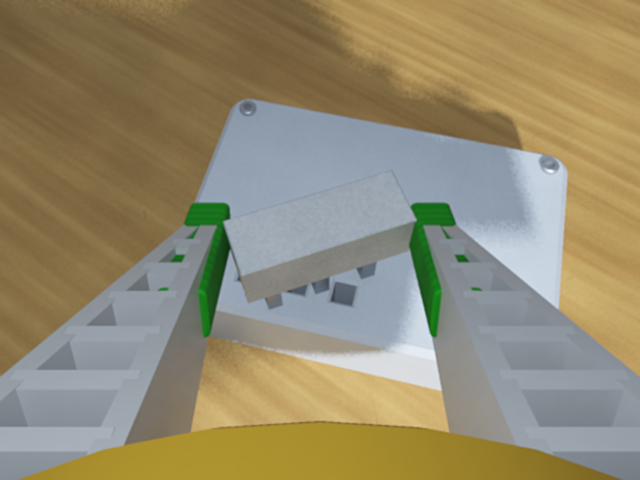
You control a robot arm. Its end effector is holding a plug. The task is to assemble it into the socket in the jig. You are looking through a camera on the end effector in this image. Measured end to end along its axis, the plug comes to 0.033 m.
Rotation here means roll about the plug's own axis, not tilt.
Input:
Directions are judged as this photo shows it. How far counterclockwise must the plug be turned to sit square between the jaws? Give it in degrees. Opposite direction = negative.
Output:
-19.7
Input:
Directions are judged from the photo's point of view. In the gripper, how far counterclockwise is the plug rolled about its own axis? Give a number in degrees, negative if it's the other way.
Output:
19.7
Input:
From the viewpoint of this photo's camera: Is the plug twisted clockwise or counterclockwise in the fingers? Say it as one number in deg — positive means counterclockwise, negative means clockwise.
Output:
19.7
